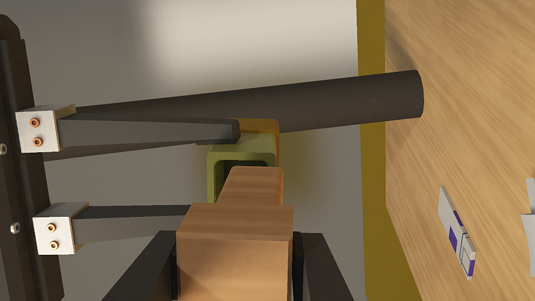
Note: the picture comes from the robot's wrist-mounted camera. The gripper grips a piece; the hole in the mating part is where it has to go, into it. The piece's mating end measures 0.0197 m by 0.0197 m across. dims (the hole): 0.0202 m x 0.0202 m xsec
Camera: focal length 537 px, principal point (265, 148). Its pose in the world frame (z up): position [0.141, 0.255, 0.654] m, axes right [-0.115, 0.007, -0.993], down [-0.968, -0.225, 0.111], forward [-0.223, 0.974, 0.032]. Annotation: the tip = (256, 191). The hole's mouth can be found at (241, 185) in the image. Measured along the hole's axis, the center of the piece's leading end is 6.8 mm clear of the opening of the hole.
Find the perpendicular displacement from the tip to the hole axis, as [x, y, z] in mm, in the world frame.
[0.9, 0.1, 6.0]
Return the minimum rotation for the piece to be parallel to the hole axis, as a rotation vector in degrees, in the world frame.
[2, 0, 0]
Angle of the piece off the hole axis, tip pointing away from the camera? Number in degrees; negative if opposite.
-1
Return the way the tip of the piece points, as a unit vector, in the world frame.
[0.00, 1.00, -0.05]
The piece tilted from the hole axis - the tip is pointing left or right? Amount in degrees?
2° right
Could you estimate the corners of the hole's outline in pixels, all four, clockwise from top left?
(215, 160), (268, 160), (267, 211), (215, 210)
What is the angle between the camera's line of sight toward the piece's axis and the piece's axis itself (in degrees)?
19
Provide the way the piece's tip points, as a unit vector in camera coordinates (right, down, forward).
[0.06, -0.23, 0.97]
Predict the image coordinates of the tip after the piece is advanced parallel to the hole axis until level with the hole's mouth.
(257, 186)
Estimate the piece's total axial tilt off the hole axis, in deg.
2
